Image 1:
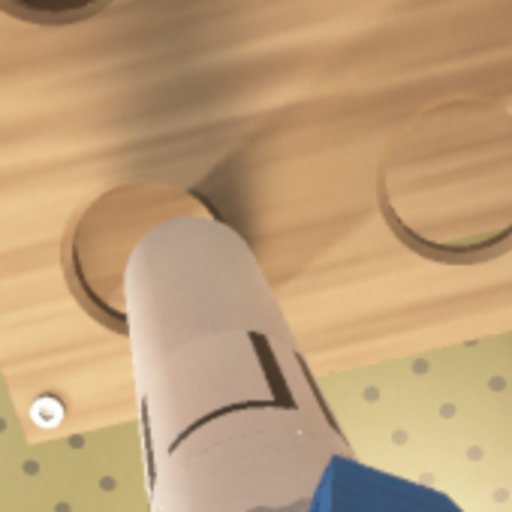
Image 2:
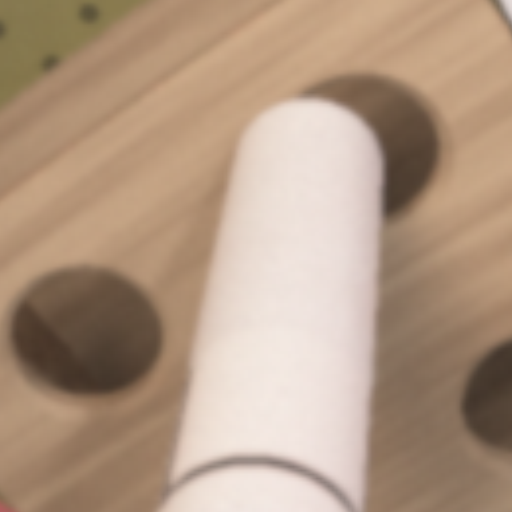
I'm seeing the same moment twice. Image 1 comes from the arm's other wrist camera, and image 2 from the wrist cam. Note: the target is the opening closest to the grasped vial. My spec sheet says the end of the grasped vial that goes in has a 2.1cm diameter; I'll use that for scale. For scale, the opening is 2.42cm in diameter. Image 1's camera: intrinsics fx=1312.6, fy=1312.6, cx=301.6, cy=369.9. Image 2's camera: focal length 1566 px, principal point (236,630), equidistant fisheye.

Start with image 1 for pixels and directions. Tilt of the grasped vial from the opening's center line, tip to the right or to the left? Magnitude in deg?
7.2 degrees left

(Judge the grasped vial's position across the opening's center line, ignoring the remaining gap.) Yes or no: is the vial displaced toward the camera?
No

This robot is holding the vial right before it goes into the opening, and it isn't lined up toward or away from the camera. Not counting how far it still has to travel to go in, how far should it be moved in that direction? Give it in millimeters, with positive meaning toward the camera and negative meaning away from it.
+1.0 mm

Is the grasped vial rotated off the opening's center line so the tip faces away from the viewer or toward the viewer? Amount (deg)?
5.4 degrees away

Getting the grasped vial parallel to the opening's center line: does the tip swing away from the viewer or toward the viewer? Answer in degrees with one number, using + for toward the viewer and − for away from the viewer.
5.4

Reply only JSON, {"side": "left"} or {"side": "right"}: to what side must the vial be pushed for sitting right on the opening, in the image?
{"side": "left"}

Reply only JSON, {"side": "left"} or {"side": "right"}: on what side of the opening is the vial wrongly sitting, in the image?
{"side": "right"}
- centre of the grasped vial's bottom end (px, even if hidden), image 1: (191,280)
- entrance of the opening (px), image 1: (147,258)
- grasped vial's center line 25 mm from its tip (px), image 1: (205,326)
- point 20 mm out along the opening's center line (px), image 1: (133,299)
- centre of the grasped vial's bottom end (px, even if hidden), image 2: (309,162)
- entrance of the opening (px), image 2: (360,161)
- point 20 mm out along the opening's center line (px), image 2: (374,213)
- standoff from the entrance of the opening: 1.6 mm
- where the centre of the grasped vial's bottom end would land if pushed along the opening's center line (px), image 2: (308,158)
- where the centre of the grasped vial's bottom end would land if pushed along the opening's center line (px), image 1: (192,277)
